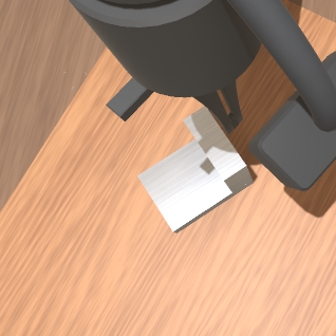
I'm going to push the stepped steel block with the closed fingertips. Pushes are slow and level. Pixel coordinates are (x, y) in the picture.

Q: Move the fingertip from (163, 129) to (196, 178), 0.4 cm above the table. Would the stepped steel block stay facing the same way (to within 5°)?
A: No.
